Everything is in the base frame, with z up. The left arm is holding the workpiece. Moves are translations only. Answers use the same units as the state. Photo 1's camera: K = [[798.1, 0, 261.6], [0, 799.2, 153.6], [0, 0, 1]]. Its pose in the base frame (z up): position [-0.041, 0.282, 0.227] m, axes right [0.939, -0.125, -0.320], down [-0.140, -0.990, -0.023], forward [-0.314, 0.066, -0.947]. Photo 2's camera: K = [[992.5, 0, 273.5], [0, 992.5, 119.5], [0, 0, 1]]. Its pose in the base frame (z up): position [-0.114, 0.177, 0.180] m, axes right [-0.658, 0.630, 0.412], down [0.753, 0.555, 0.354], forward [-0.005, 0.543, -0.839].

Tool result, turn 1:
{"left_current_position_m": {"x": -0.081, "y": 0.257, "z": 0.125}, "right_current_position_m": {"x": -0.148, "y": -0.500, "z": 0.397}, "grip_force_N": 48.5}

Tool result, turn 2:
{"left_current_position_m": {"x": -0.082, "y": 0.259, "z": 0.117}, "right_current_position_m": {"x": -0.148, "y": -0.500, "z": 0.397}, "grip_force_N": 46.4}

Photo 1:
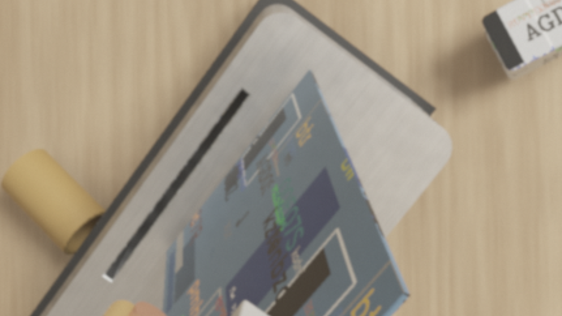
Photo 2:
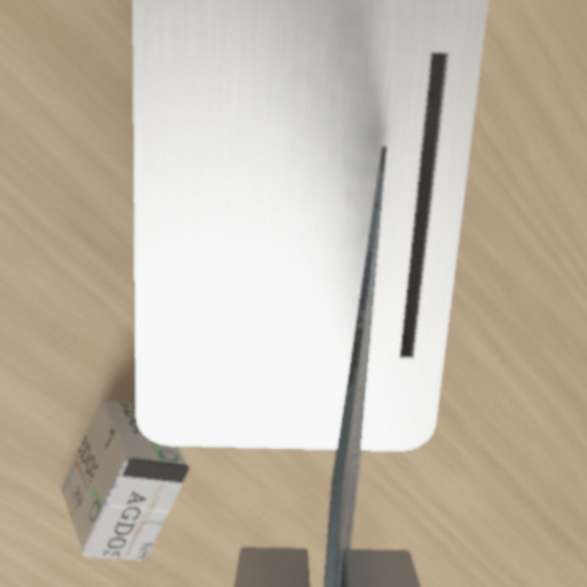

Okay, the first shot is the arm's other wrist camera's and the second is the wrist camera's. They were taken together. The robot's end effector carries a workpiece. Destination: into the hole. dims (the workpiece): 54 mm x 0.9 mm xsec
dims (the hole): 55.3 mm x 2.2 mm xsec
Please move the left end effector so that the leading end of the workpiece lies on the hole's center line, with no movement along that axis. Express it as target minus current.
{"x": -0.015, "y": -0.004, "z": 0.003}

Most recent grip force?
46.4 N

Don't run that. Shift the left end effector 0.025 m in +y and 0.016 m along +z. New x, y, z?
{"x": -0.082, "y": 0.284, "z": 0.133}
